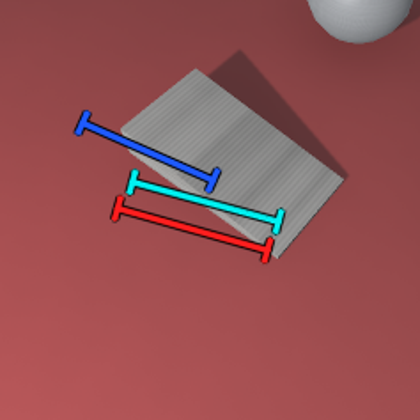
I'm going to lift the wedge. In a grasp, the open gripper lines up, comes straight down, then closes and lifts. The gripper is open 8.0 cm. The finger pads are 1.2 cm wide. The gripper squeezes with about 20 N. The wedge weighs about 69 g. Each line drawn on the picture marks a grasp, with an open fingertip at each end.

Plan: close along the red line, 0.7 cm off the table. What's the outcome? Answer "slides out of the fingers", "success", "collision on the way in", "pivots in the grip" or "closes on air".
closes on air
